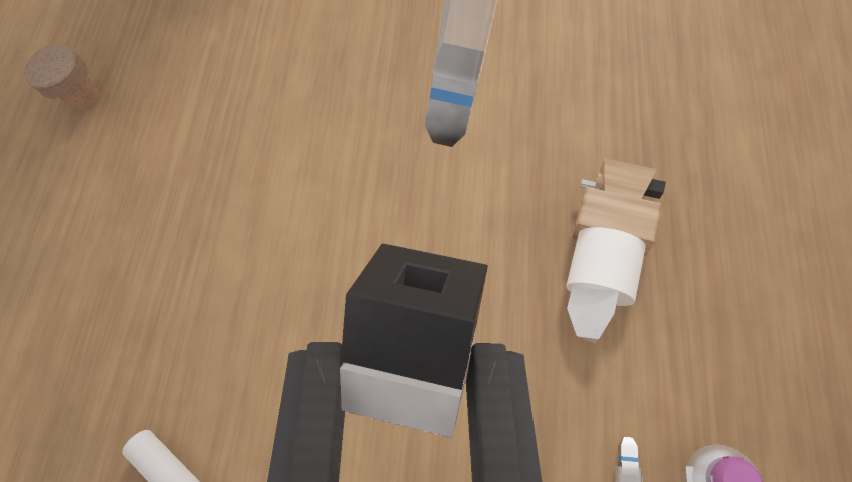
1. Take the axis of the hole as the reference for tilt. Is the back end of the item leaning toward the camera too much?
Yes
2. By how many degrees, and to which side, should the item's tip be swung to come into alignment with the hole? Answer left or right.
3 degrees, right
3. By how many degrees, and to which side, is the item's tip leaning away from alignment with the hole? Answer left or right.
3 degrees, left
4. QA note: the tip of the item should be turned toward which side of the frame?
Right
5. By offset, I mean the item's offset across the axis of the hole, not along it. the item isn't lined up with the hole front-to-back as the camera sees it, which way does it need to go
forward, toward the camera
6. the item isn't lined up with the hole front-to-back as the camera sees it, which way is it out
back, away from the camera
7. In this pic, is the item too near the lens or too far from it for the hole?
Too far
